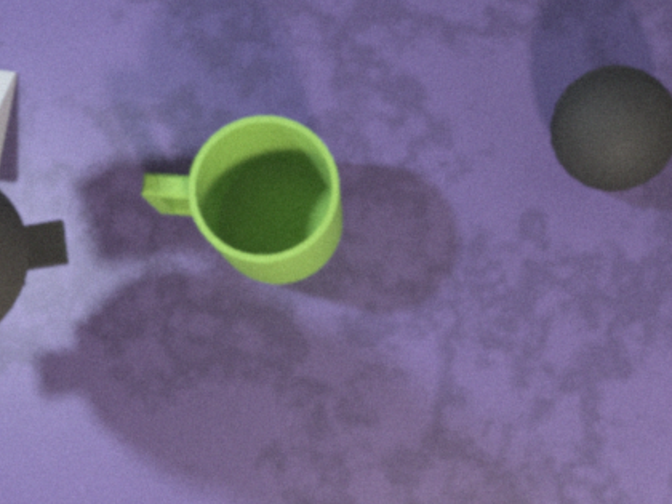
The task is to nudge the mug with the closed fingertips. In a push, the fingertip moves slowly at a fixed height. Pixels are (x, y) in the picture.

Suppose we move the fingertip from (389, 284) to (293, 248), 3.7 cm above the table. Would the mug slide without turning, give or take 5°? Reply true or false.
false
